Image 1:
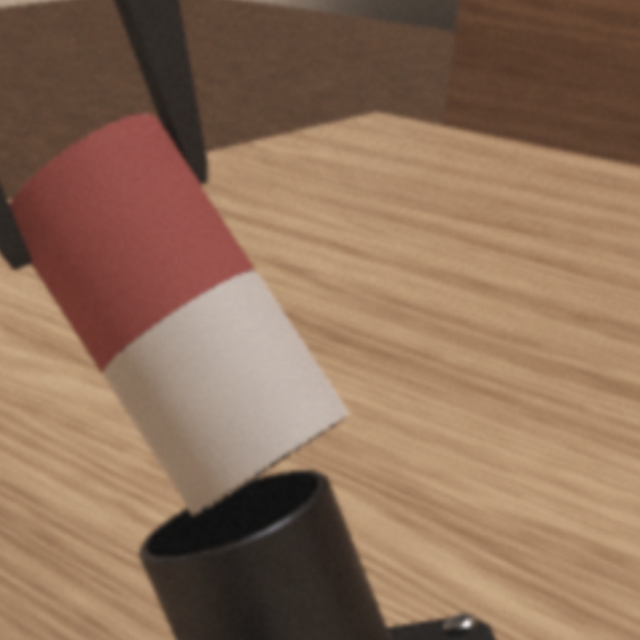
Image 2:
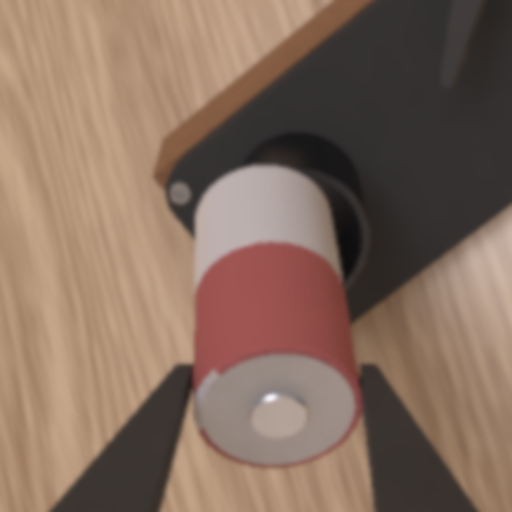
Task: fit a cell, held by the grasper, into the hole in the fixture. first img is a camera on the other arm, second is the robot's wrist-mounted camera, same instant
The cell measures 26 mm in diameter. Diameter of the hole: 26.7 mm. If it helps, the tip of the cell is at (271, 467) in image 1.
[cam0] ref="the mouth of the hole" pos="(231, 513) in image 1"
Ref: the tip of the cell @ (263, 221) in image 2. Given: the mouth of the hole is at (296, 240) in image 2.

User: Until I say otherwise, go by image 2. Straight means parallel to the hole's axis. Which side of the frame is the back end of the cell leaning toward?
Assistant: Right
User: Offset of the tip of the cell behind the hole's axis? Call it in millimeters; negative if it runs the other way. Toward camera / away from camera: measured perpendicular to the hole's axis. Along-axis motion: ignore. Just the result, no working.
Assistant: -4.8
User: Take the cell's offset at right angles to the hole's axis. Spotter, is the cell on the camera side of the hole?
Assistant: Yes
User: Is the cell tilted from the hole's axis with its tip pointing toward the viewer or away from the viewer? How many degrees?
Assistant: 17 deg toward
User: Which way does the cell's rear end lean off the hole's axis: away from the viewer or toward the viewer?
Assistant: away
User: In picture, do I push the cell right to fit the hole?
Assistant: Yes
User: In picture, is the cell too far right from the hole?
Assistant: No
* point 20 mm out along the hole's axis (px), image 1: (178, 386)
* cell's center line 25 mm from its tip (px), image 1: (174, 317)
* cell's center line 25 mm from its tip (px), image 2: (269, 305)
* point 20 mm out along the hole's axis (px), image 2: (294, 275)
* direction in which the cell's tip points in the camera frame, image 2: [-0.08, -0.53, 0.84]
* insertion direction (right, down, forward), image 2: [0.00, -0.25, 0.97]
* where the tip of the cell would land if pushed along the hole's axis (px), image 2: (264, 213)
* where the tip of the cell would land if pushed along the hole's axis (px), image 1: (284, 498)
